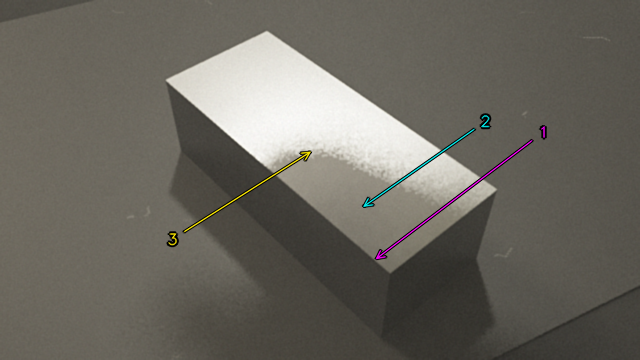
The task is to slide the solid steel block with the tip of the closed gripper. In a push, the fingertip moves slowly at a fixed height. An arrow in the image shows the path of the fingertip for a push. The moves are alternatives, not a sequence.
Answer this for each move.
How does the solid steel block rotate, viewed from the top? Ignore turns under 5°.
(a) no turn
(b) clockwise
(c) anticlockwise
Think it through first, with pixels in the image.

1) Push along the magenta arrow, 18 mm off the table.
Center of mass: [317, 167]
Path: [531, 140] to [376, 258]
Looking along the push, its line passes 36 mm left of the center of mass.
Pushing on the left turns it clockwise.
Answer: b

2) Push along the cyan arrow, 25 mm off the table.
Center of mass: [317, 167]
Path: [474, 129] to [364, 206]
Looking along the push, its line passes 26 mm left of the center of mass.
Pushing on the left turns it clockwise.
Answer: b
